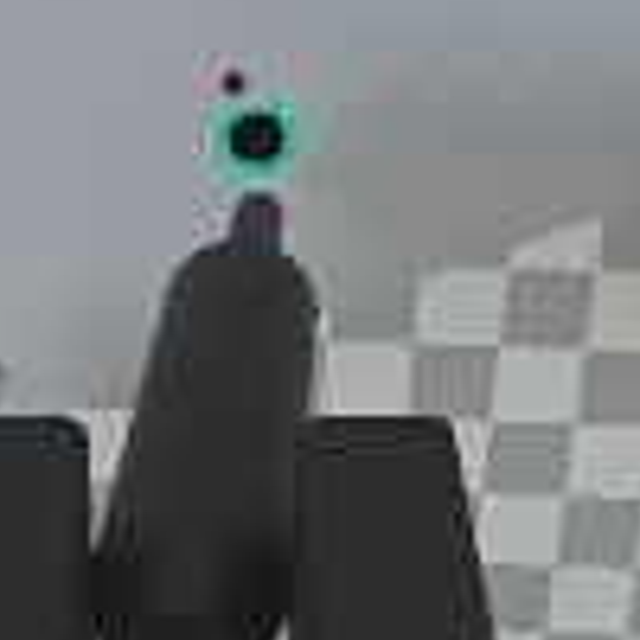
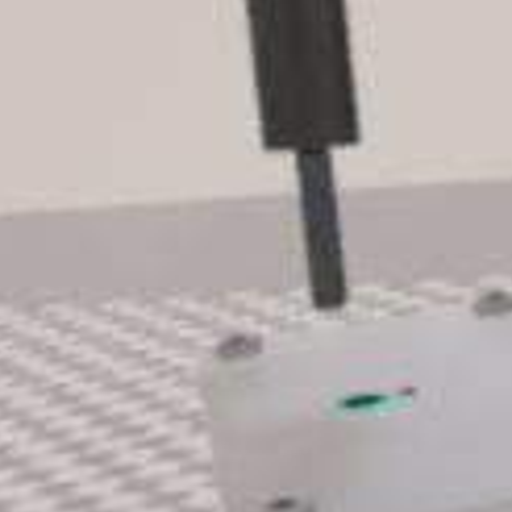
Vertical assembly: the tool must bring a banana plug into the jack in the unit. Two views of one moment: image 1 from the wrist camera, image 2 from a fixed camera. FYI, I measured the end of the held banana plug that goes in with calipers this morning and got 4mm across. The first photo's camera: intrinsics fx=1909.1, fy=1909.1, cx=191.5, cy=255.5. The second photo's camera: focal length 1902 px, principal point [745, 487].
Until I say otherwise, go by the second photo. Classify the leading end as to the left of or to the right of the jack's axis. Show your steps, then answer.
Leading end at [330, 308], jack at [362, 401]
Gap along the axis ≈ 11.0 mm
Pushed straight in, it lands at [346, 402]
Its miss has a component of 15.4 px to the left
Scale that way ≈ 8.9 px/mm
Offset = 15.4 / 8.9 = 1.7 mm
=> Left
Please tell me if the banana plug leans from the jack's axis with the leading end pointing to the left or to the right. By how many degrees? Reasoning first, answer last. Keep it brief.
Leading end at [330, 308]
30 mm back along its center line: [299, 35]
If it were straight, that would be at [284, 37]
The difference has a component of 15.4 px to the right
At about 9.46 px/mm, that's 15.4 / 9.46 = 1.6 mm
Its tail end leans asin(1.6 / 30) = 3° that way, so its leading end points to the left
=> 3° left
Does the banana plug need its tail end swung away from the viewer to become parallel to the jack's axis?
No
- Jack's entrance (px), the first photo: [256, 138]
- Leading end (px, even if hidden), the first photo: [259, 212]
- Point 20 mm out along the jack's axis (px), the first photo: [265, 238]
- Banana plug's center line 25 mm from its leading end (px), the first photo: [232, 356]
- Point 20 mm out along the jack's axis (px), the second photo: [333, 229]
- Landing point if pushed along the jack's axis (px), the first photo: [254, 159]
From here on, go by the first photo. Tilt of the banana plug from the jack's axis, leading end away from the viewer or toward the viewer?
Away
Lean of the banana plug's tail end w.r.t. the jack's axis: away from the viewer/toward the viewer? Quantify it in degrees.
2° toward
